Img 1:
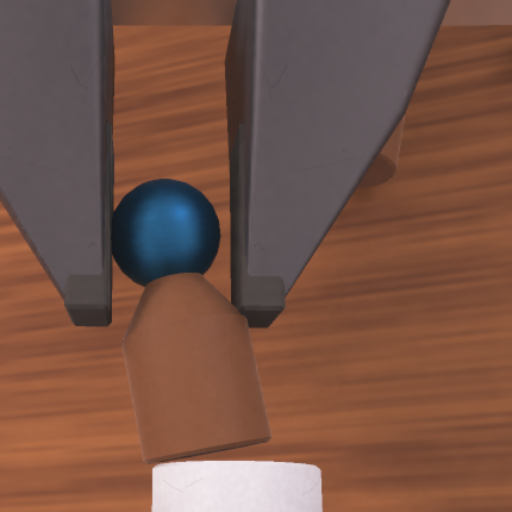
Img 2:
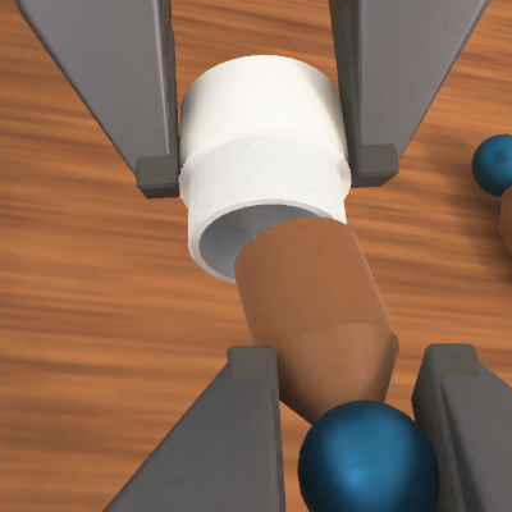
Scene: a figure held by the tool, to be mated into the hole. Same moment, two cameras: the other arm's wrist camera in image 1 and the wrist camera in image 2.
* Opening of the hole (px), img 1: [235, 467]
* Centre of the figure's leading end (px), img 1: [208, 452]
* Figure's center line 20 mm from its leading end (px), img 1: [178, 303]
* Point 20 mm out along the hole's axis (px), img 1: [233, 315]
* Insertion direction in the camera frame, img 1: [-0.02, 0.97, -0.22]
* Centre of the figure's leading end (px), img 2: [295, 256]
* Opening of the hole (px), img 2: [267, 246]
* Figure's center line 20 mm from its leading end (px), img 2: [340, 393]
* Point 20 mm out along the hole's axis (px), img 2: [275, 387]
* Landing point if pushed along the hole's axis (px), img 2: [294, 245]
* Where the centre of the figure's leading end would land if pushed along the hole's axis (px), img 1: [208, 466]
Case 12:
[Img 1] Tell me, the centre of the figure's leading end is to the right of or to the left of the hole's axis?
Left
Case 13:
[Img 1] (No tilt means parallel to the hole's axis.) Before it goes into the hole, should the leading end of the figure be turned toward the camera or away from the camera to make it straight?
toward
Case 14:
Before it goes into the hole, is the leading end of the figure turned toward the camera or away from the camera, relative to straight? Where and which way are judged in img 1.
away
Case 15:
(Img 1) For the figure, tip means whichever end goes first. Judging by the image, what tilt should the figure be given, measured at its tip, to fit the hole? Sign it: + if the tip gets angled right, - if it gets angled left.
-11°
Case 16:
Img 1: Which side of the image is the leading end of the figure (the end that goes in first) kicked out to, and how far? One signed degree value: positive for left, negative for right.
-11°
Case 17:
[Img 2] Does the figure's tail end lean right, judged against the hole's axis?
Yes
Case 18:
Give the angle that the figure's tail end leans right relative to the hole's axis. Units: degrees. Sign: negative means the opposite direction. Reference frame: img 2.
11
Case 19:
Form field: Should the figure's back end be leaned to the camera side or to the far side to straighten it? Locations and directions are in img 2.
The back end should be leaned 2° to the far side.
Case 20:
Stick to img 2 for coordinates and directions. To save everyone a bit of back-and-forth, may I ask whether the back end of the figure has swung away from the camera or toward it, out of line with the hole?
Toward
